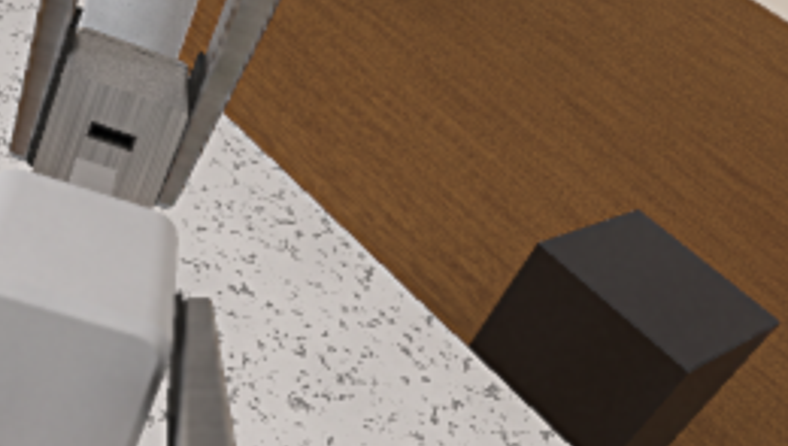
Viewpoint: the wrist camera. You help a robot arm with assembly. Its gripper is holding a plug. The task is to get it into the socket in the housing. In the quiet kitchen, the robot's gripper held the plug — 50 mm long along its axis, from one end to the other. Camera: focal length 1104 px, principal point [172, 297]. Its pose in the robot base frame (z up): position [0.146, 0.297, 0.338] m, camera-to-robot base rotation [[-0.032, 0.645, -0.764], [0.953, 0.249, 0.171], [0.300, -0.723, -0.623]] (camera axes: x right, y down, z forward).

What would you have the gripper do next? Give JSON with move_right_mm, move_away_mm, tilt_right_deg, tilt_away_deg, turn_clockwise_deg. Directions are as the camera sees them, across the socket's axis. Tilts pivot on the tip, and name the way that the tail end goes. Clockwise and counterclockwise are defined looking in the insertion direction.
{"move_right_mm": 1.4, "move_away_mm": -1.0, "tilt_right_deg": 1, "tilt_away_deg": 2, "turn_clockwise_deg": 2}

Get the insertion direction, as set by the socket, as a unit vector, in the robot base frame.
[-0.99, 0.04, -0.15]

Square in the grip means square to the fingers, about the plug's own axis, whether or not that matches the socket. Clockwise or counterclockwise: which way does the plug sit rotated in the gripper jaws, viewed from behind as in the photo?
Clockwise

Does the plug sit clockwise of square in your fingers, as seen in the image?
Yes

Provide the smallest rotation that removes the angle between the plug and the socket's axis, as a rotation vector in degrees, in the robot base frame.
[0, 2, 1]
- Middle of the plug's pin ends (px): [83, 204]
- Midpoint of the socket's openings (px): [99, 171]
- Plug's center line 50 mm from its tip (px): [37, 385]
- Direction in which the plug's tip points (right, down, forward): [0.03, -0.48, 0.87]
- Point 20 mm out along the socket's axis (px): [88, 228]
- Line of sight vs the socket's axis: 25.0 degrees
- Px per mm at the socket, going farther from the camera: 5.7
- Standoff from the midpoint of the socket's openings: 10.7 mm
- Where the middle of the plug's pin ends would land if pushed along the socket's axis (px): [90, 174]
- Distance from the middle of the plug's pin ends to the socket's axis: 1.7 mm
